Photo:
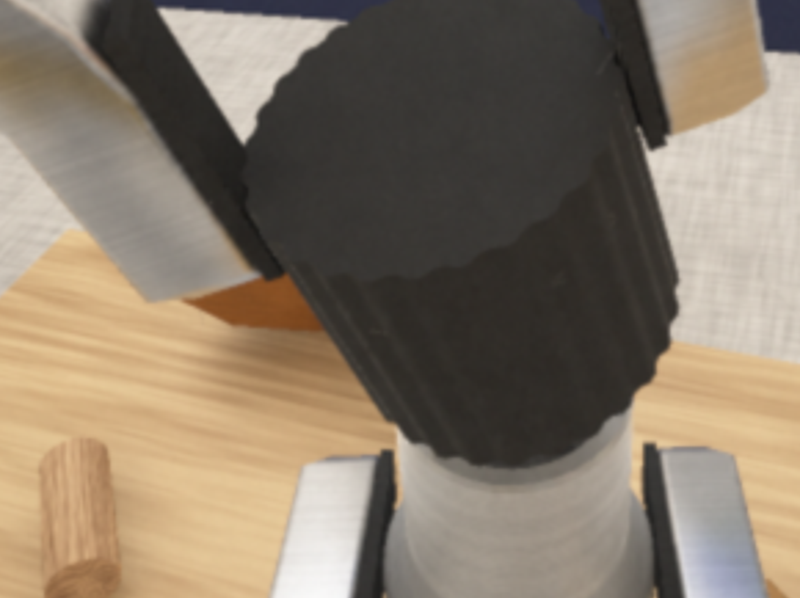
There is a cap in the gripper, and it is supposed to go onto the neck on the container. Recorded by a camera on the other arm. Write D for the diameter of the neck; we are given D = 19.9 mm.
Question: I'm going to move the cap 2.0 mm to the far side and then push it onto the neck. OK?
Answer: Not yet. Swing the cap's rear end 13.7° right and 11.7° to the far side, pivoting on its leading end. Then make that move, and guide it straight on.
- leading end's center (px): (516, 303)
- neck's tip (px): (514, 383)
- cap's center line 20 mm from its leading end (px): (439, 132)
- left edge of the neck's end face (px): (394, 389)
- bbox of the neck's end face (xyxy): [393, 297, 634, 489]
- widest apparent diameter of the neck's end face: 241 px
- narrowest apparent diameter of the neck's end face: 191 px
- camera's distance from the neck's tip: 9.6 cm
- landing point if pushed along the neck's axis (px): (519, 403)
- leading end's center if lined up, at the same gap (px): (511, 284)
